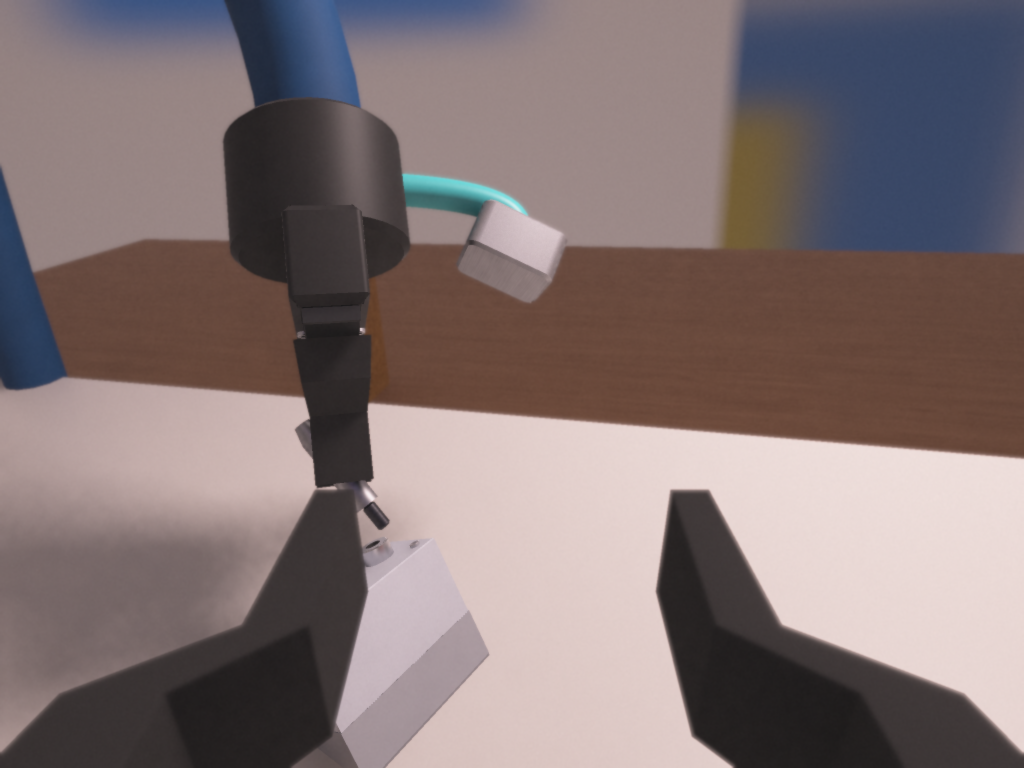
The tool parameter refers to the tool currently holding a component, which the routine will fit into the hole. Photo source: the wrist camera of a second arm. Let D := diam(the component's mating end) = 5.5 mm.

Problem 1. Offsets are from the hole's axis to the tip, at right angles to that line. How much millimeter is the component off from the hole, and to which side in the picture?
7 mm to the right
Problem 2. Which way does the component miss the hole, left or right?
right
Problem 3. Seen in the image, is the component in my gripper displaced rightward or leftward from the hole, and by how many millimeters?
Rightward, 7 mm
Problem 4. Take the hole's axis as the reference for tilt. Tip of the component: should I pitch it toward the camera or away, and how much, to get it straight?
Away, 12°
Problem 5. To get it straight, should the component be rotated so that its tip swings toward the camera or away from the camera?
Away from the camera
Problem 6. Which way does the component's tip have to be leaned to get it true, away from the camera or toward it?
Away
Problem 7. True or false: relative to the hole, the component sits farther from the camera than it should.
False
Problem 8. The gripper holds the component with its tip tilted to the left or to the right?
The tip is tilted to the right.
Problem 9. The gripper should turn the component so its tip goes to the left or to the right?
So the tip goes to the left.
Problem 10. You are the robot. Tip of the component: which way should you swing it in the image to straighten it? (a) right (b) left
b
